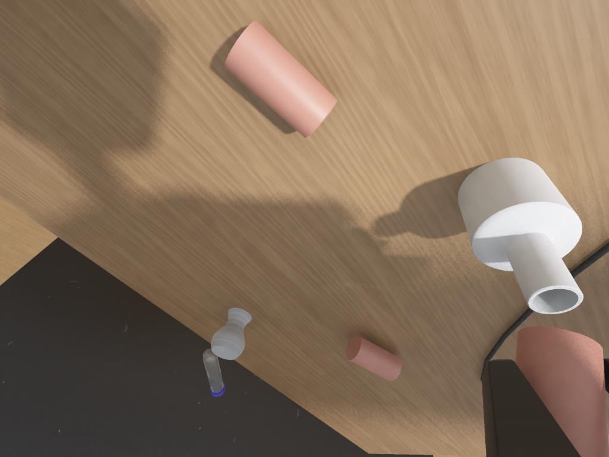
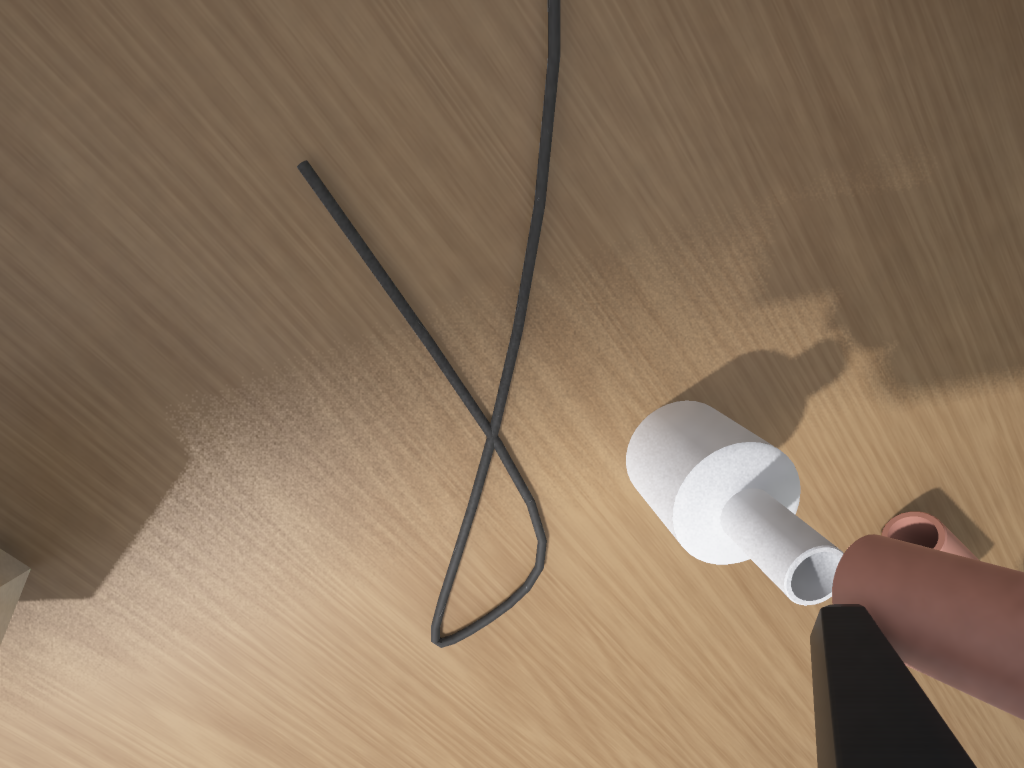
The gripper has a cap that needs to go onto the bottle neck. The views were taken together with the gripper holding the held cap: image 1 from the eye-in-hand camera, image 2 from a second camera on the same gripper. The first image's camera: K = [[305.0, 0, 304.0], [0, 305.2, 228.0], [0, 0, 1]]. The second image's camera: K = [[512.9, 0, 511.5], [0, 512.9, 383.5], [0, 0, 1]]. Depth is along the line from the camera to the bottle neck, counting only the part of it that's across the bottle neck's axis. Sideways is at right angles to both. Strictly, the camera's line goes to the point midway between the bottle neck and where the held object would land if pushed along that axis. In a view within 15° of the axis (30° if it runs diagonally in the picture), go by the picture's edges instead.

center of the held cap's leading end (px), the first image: (557, 341)
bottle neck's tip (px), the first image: (554, 301)
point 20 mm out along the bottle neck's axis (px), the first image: (597, 385)
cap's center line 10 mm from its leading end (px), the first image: (556, 385)
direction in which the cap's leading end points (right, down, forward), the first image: [0.40, -0.78, 0.48]
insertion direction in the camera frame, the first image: [0.20, -0.64, 0.74]
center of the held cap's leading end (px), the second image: (867, 587)
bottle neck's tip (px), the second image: (817, 576)
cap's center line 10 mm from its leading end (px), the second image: (949, 617)
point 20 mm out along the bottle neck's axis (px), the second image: (935, 681)
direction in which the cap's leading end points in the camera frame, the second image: [-0.37, 0.01, 0.93]
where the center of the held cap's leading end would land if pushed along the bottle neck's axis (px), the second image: (825, 552)
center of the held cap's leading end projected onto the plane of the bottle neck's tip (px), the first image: (543, 311)
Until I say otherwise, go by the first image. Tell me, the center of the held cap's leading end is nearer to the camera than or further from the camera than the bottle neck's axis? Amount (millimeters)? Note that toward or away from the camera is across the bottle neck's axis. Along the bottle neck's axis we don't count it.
3 mm further
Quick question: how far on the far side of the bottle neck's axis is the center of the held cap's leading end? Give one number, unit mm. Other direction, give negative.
+3
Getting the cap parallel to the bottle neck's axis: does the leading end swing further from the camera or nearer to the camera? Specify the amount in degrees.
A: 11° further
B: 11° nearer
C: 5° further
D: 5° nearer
C
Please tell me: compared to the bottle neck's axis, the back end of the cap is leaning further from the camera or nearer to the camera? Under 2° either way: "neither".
further
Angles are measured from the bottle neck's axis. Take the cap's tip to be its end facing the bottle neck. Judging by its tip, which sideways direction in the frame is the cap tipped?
Right
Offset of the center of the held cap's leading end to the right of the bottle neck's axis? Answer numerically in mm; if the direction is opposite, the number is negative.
-3
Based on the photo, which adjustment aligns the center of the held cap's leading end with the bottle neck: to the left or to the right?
right
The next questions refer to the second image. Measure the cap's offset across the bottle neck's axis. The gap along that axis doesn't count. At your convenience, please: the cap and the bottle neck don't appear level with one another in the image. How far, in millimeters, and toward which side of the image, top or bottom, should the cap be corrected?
Toward the bottom, 4 mm
